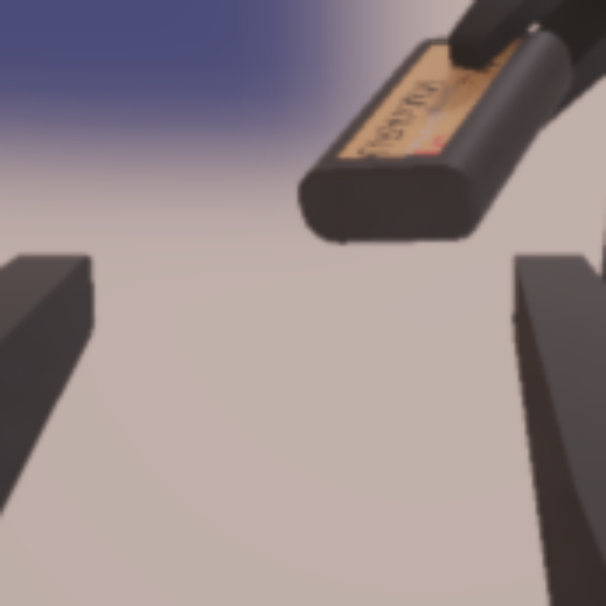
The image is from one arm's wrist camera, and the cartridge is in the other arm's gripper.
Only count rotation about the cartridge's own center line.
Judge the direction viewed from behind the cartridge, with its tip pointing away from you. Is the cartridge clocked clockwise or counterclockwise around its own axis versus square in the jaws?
Clockwise
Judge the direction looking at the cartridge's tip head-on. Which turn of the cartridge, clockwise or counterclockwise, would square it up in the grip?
Clockwise
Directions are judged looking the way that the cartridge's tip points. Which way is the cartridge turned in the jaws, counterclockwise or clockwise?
Clockwise
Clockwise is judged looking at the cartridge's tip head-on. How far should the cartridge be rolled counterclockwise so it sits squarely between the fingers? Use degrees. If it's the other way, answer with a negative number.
-9
